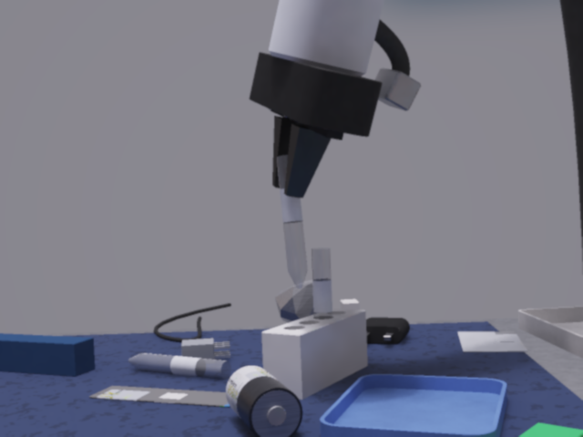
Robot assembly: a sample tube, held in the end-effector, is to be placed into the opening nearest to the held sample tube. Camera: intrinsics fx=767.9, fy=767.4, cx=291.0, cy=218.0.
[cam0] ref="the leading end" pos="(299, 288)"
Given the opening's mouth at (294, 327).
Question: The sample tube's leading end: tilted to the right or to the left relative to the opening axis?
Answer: Right

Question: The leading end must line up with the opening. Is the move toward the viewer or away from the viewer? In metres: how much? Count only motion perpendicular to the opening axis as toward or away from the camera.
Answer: Unclear from this view: somewhere between 0.015 m toward and 0.001 m away. I'd look again from closer, or from another side.

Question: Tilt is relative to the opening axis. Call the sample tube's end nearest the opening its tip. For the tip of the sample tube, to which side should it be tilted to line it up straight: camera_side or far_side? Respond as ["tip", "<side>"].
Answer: ["tip", "far_side"]

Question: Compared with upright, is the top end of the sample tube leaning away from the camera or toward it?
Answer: away

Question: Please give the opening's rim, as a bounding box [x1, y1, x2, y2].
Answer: [283, 325, 305, 329]

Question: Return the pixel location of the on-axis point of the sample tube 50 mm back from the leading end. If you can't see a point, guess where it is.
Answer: (292, 221)

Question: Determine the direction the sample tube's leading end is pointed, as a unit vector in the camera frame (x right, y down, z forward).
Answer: [0.10, 0.99, -0.09]
